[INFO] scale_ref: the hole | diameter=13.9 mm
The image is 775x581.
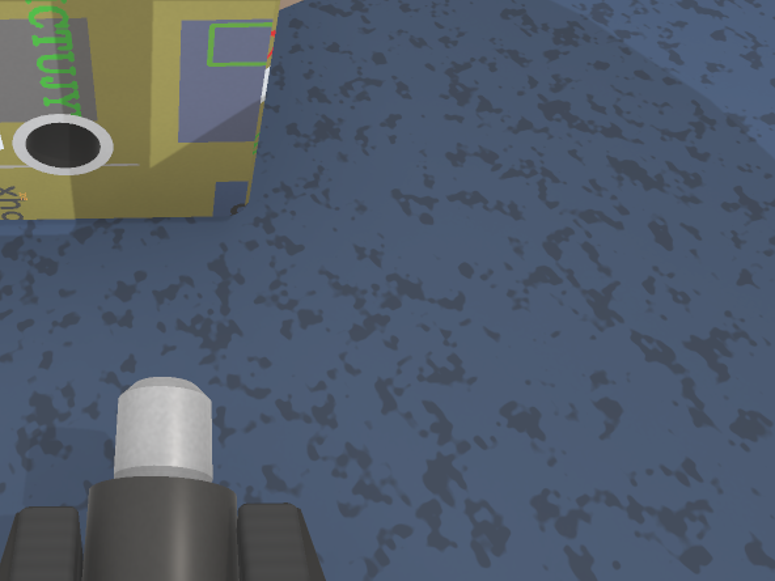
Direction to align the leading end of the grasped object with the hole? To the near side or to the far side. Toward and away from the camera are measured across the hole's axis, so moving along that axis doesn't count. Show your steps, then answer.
Tip at [165, 388], hole at [63, 146]
Gap along the axis ≈ 45.9 mm
Pushed straight in, it lands at [158, 137]
Its miss has a component of 11.3 px to the near side
Scale that way ≈ 3.33 px/mm
Offset = 11.3 / 3.33 = 3.4 mm
Answer: Far side

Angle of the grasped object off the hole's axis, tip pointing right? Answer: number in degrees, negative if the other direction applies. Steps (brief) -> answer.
Tip at [165, 388]
20 mm back along its center line: [161, 546]
If it were straight, that would be at [169, 546]
The difference has a component of 7.5 px left
At about 7.86 px/mm, that's 7.5 / 7.86 = 1.0 mm
Its back end leans asin(1.0 / 20) = 3° that way, so its tip points right
Answer: 3

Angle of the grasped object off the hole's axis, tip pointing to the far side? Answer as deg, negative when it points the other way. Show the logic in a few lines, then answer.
Tip at [165, 388]
20 mm back along its center line: [161, 546]
If it were straight, that would be at [169, 546]
The difference has a component of 0.8 px to the far side
At about 1.72 px/mm, that's 0.8 / 1.72 = 0.5 mm
Its back end leans asin(0.5 / 20) = 1° that way, so its tip points to the near side
Answer: -1

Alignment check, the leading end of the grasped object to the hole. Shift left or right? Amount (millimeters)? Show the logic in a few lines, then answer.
Tip at [165, 388], hole at [63, 146]
Gap along the axis ≈ 45.9 mm
Pushed straight in, it lands at [158, 137]
Its miss has a component of 95.4 px right
Scale that way ≈ 5.44 px/mm
Offset = 95.4 / 5.44 = 17.5 mm
Answer: Left, 17.5 mm

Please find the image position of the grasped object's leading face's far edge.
[162, 398]

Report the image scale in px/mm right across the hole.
5.4

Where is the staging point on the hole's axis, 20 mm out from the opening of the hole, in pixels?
[55, 240]
